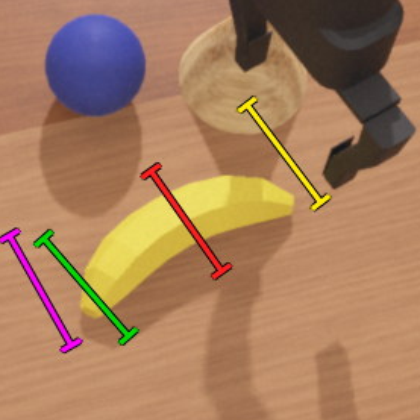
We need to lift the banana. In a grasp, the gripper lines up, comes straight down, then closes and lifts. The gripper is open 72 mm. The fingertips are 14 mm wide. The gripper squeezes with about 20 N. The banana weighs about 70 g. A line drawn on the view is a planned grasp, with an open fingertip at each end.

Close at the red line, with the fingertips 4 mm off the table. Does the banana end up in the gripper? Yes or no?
Yes
